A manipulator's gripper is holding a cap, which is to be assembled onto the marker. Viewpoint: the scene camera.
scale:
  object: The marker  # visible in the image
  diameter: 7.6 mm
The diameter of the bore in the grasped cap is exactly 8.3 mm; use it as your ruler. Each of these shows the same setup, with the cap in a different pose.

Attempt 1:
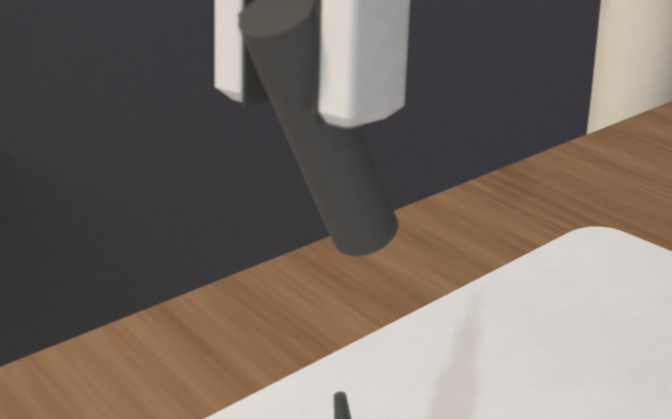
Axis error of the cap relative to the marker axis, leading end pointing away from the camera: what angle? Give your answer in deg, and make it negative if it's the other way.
14
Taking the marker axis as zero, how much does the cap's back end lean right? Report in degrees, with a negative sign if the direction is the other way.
-13
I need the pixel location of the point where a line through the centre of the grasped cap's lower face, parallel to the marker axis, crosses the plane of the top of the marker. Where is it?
(377, 363)
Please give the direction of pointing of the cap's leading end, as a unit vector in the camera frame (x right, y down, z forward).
[0.28, 0.69, 0.67]
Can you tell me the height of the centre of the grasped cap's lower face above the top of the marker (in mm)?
27

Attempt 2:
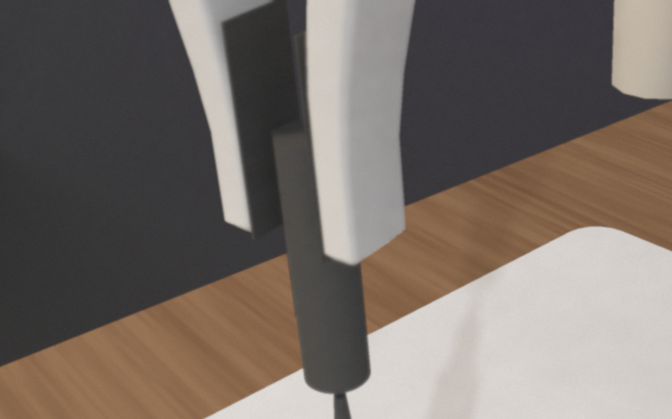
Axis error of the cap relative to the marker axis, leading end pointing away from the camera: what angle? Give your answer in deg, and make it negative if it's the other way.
0
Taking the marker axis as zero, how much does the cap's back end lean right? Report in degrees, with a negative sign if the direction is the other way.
0
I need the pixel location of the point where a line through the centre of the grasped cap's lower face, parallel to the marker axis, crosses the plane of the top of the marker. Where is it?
(339, 395)
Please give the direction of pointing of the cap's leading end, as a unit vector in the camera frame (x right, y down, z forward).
[0.08, 0.87, 0.48]
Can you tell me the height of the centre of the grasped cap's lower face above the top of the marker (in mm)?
4

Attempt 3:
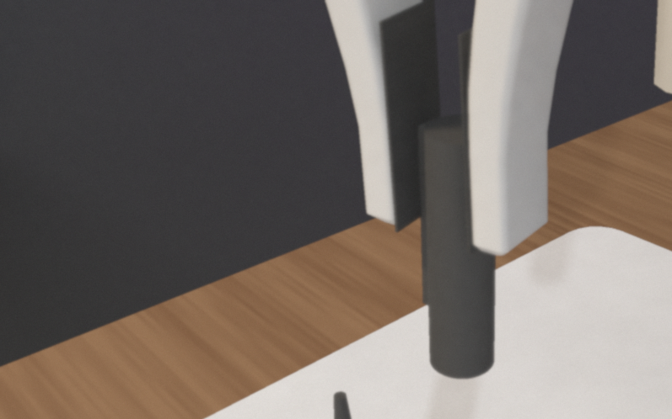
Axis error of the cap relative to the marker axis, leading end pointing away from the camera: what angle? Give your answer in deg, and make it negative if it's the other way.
2
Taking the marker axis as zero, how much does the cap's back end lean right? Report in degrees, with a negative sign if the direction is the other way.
2
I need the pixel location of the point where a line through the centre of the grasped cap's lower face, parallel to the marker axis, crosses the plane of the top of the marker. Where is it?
(462, 362)
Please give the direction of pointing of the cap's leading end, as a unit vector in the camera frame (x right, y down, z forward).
[0.04, 0.86, 0.51]
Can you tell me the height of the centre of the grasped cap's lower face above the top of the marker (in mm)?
0

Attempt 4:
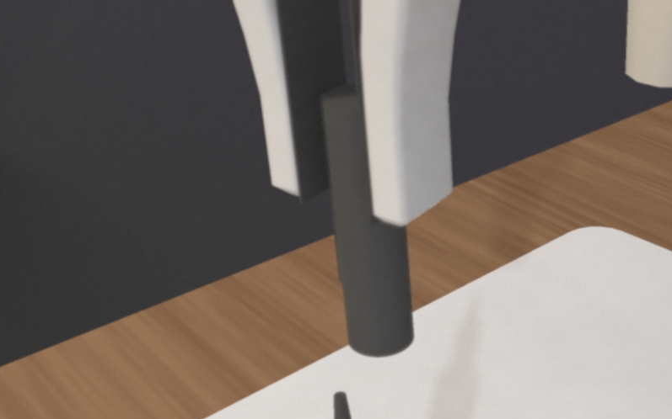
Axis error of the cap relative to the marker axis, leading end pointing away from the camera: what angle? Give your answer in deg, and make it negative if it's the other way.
0
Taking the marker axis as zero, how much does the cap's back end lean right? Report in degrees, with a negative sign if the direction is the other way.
0
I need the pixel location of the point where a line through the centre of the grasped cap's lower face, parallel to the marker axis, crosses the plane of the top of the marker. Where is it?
(384, 376)
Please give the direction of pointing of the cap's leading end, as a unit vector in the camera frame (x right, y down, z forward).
[0.08, 0.87, 0.48]
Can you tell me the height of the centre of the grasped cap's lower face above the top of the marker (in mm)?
8

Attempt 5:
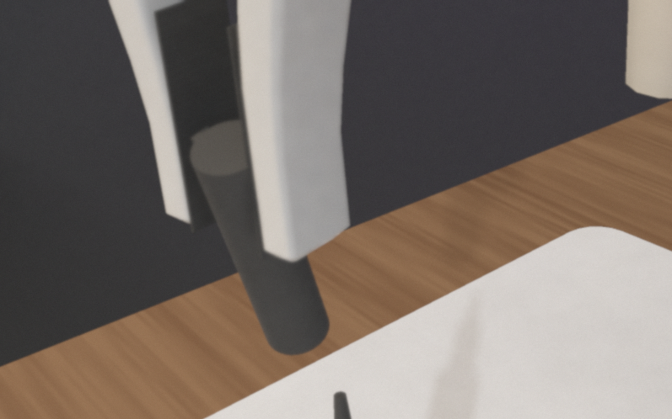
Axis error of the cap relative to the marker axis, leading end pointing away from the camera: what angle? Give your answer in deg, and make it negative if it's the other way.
19
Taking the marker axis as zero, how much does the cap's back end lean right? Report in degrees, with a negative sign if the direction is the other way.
-8
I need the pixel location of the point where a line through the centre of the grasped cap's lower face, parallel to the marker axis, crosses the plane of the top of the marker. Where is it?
(303, 370)
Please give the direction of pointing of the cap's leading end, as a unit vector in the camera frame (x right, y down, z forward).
[0.18, 0.64, 0.74]
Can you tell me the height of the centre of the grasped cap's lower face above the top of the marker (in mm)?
9

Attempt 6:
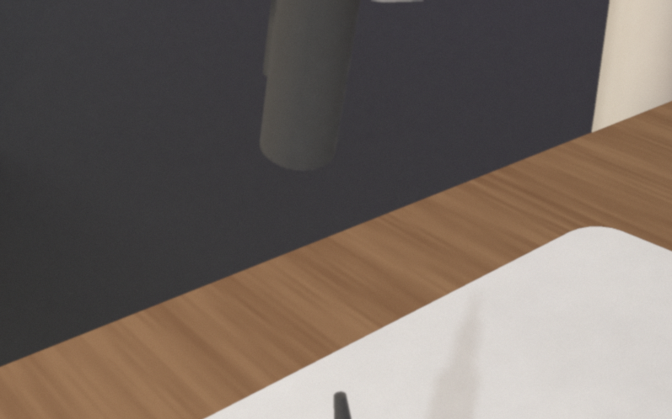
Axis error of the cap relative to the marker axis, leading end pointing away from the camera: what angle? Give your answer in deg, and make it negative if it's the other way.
12
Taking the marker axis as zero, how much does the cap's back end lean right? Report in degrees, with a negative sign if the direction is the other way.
12
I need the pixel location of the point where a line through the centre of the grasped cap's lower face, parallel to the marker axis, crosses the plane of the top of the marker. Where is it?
(327, 399)
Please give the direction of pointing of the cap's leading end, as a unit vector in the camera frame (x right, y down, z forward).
[-0.16, 0.76, 0.63]
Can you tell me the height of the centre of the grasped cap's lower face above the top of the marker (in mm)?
49

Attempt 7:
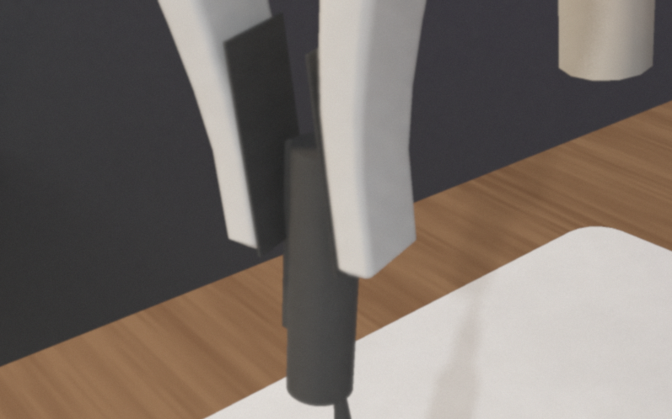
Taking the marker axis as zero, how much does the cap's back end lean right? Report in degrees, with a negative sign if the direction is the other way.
7
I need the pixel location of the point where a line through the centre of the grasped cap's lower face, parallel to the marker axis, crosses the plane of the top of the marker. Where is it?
(321, 398)
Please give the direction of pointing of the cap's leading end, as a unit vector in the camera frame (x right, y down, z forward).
[-0.05, 0.88, 0.48]
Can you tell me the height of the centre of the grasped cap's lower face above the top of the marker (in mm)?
2

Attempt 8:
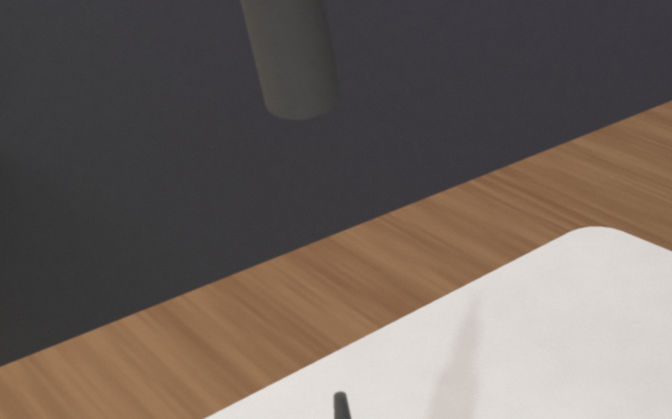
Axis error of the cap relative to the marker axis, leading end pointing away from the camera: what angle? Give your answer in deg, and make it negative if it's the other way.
12
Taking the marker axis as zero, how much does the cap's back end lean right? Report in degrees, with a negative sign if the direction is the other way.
-5
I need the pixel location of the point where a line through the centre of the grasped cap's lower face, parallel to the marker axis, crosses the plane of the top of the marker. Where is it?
(338, 399)
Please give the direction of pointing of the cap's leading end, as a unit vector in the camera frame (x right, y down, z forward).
[0.14, 0.74, 0.65]
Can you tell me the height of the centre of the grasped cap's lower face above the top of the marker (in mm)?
57
